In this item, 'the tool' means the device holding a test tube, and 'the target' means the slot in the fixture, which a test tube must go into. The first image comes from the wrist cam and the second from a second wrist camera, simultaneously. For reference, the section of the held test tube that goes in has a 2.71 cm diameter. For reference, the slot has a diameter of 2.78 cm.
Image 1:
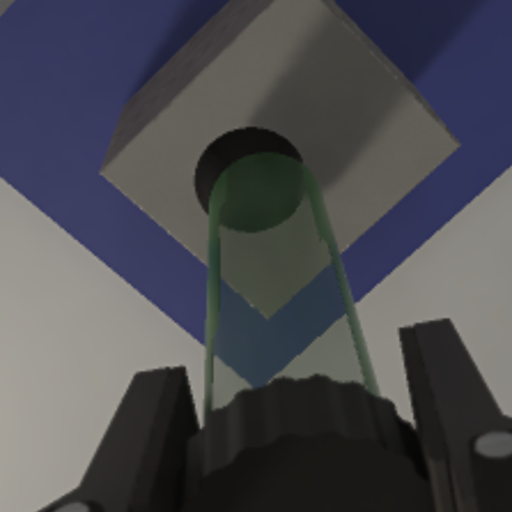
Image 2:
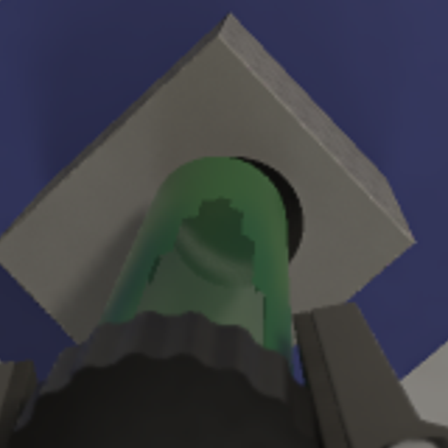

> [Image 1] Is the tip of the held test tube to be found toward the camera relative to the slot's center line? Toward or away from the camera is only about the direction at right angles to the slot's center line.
no
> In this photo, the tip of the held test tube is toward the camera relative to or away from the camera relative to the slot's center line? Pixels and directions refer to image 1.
away
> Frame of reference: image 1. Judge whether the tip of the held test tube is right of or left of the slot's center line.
right
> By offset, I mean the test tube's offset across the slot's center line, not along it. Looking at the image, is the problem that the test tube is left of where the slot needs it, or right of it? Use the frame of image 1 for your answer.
It's right of it.
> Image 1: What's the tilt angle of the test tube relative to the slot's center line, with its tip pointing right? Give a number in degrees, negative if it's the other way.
0
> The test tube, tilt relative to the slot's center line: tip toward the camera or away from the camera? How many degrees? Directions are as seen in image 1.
0°
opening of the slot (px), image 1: (250, 180)
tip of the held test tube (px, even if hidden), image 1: (266, 204)
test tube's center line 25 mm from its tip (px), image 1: (272, 251)
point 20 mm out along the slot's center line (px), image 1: (253, 213)
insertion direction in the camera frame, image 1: [-0.09, -0.32, 0.94]
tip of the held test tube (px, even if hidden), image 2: (217, 222)
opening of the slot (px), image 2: (236, 222)
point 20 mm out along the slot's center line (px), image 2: (232, 251)
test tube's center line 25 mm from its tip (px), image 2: (210, 260)
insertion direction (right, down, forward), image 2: [0.09, -0.14, 0.99]
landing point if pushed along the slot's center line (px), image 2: (219, 210)
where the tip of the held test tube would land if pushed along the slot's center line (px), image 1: (264, 190)
